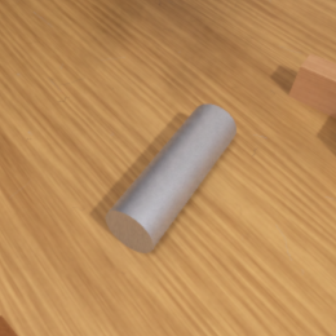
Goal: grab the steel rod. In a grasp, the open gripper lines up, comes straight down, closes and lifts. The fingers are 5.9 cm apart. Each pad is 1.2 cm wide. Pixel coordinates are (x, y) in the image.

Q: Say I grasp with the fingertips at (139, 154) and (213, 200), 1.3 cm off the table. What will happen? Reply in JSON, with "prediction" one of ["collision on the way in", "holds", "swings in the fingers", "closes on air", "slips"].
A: {"prediction": "holds"}
